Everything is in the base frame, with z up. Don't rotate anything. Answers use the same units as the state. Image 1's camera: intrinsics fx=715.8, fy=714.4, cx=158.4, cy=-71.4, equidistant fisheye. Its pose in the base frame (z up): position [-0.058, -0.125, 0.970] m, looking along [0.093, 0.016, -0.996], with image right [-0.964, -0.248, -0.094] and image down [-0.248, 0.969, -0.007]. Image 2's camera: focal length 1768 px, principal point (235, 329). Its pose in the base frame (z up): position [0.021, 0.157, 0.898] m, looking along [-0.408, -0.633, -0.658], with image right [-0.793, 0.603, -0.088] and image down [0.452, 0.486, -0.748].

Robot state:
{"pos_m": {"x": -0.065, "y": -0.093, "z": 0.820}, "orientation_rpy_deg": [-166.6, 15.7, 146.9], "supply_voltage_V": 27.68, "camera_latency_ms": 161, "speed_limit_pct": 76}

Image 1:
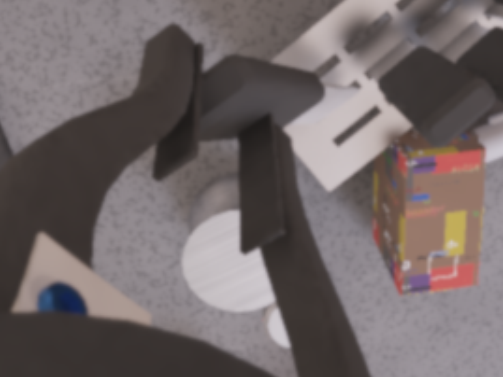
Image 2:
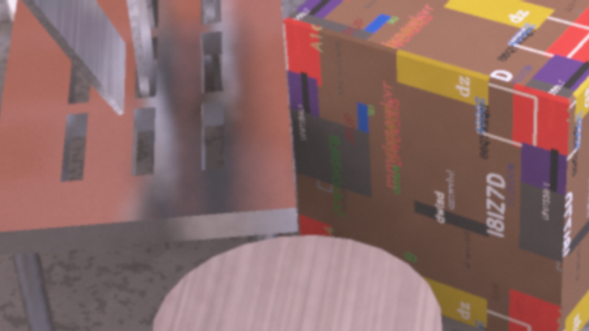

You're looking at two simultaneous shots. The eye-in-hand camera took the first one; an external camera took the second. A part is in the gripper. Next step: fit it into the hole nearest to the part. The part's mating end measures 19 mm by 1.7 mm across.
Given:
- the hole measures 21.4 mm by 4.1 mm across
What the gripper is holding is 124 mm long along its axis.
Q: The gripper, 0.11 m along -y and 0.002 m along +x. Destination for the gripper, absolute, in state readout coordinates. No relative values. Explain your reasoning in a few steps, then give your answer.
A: Now at {"x": -0.065, "y": -0.093, "z": 0.820}
Move by {"x": 0.002, "y": -0.110, "z": 0.000}
x: -0.065 + 0.002 = -0.063
y: -0.093 - 0.110 = -0.203
z: 0.820 + 0.000 = 0.820
=> {"x": -0.063, "y": -0.203, "z": 0.820}
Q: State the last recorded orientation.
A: [-166.6, 15.7, 146.9]
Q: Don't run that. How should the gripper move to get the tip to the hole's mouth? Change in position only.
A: {"x": -0.002, "y": 0.001, "z": -0.014}
